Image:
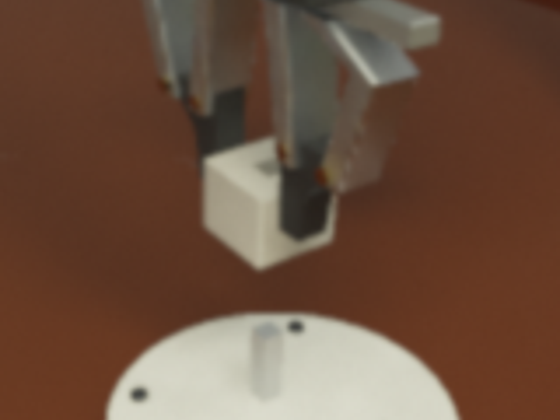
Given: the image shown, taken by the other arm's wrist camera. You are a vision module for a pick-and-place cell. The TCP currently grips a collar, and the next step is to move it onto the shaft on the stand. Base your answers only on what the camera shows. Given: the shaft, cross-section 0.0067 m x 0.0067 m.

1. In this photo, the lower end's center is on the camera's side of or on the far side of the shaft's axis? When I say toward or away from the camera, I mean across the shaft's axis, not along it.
Far side

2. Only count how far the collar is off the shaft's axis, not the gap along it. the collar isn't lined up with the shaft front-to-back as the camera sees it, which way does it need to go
forward, toward the camera
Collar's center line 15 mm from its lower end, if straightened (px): (268, 184)
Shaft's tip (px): (267, 330)

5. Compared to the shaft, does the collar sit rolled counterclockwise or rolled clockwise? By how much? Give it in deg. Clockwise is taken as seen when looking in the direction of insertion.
0 degrees

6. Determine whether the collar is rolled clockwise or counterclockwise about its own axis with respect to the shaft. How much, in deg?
0 degrees
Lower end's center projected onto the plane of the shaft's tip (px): (264, 314)
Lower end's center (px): (267, 232)

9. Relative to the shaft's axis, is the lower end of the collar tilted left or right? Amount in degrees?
2 degrees left
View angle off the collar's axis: 57 degrees
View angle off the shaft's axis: 54 degrees
